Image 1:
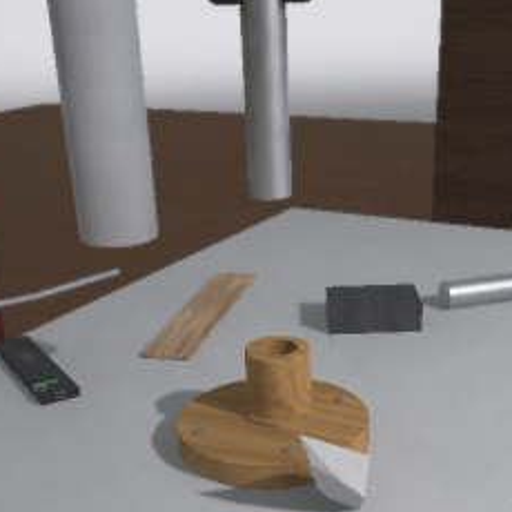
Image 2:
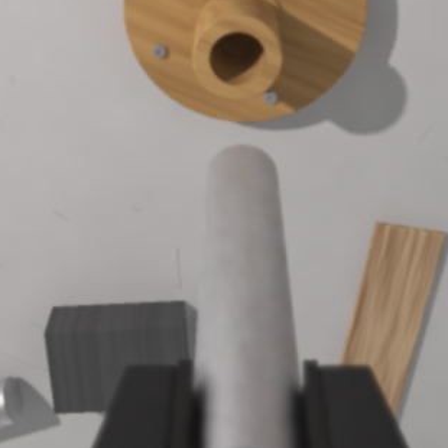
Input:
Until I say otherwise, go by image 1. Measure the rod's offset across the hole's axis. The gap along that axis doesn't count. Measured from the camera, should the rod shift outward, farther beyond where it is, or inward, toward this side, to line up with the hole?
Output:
Inward
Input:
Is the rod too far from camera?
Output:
Yes
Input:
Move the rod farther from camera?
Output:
No
